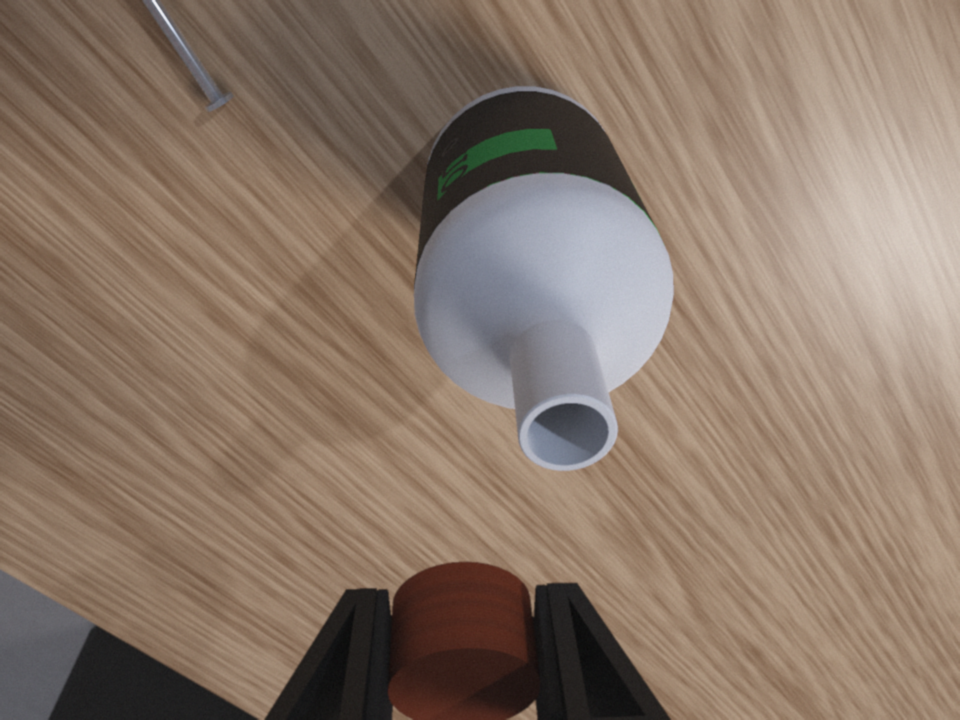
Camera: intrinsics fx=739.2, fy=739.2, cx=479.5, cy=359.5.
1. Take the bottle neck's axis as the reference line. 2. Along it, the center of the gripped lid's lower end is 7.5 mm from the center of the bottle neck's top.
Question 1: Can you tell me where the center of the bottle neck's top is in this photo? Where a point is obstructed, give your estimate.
(567,435)

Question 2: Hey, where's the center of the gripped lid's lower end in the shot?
(461,603)

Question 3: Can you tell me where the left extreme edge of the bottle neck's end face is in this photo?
(518,438)

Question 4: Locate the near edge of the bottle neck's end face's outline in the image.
(567,395)

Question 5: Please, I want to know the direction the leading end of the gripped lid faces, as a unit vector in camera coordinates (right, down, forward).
[-0.05, -0.61, 0.79]

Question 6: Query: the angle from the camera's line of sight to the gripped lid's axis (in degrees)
56

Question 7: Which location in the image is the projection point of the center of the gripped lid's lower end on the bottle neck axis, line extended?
(575,475)

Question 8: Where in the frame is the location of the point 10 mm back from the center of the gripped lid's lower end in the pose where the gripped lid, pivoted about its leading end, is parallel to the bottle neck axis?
(461,667)

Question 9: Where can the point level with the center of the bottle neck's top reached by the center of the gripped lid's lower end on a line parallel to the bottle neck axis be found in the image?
(461,561)

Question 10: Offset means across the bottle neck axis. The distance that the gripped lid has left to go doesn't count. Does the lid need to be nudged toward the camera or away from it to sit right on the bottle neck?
Toward it

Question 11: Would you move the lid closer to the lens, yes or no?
Yes

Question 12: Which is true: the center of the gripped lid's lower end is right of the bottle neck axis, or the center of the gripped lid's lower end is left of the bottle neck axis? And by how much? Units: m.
0.016 m left

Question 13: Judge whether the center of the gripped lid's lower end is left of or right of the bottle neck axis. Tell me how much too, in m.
0.016 m left

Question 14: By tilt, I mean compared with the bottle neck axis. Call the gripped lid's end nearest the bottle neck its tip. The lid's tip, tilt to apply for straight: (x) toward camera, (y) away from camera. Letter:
y

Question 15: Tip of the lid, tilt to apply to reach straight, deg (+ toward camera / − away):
-3°
